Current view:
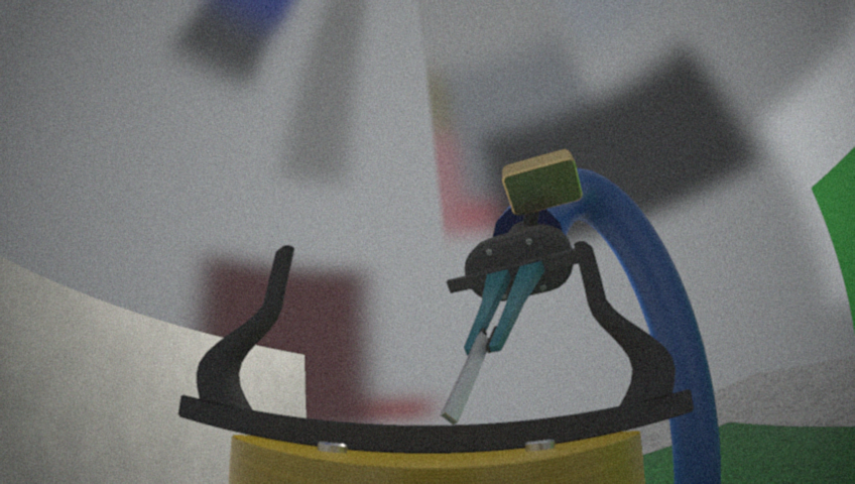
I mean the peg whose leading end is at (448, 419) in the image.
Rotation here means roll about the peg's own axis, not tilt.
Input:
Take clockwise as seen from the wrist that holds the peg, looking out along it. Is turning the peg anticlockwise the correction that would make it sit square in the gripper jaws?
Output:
Yes
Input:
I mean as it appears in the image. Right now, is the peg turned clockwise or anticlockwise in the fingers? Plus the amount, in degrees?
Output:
Anticlockwise, 30.8 degrees
